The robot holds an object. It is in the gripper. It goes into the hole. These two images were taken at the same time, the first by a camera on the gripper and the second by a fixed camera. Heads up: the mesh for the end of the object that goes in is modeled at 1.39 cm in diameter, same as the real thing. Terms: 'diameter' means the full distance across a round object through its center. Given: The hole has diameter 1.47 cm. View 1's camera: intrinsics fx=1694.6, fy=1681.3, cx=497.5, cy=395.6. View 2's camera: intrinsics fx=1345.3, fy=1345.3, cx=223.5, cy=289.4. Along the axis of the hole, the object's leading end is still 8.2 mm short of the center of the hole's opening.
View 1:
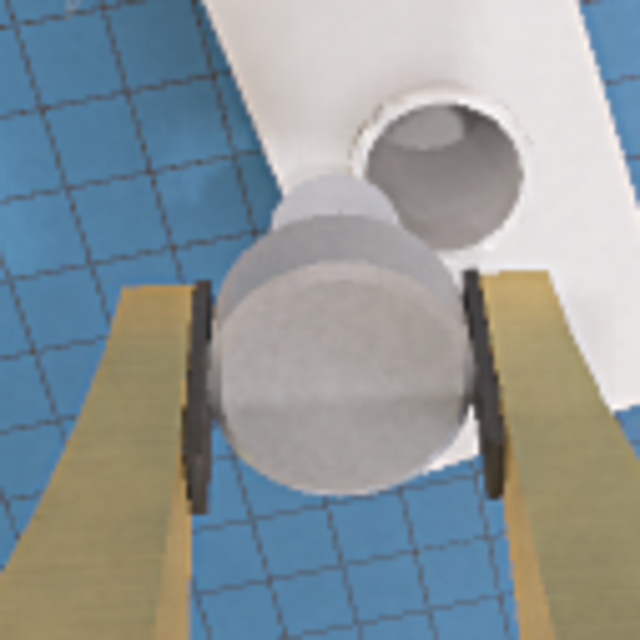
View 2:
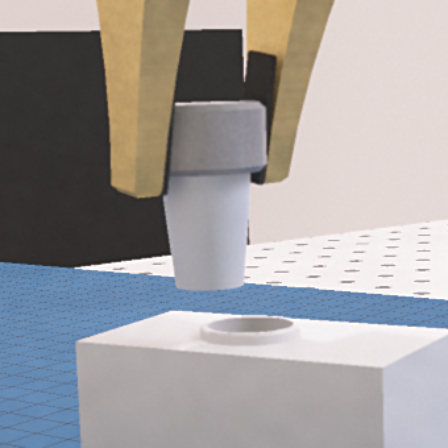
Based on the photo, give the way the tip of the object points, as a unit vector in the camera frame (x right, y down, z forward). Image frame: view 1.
[-0.10, -0.48, 0.87]
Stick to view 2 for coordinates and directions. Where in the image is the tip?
[209, 285]
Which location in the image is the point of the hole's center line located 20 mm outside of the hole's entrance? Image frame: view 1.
[461, 267]
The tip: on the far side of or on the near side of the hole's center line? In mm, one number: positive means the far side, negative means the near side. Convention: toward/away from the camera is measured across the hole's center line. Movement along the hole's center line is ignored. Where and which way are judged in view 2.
-8
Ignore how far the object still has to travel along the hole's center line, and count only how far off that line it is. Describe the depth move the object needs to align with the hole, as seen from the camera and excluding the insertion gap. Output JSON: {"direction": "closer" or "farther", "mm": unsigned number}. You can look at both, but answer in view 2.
{"direction": "farther", "mm": 8}
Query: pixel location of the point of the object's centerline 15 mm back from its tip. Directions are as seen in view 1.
[339, 306]
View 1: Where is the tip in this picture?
[335, 232]
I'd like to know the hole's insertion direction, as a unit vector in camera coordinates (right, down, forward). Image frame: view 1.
[-0.10, -0.47, 0.87]
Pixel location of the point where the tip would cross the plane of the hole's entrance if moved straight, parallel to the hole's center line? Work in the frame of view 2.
[211, 334]
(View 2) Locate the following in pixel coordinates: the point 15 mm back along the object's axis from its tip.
[206, 192]
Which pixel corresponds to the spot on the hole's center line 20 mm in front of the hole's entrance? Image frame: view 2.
[246, 205]
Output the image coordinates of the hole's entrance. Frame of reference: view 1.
[443, 179]
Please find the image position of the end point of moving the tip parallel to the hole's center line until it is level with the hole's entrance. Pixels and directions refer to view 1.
[334, 197]
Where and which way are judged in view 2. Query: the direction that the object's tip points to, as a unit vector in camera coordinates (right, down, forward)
[0.03, 0.99, 0.16]
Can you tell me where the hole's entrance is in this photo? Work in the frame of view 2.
[250, 324]
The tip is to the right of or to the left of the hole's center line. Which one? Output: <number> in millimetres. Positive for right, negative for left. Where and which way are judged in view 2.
-6
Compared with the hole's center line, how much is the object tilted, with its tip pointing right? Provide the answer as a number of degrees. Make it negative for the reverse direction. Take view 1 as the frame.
0
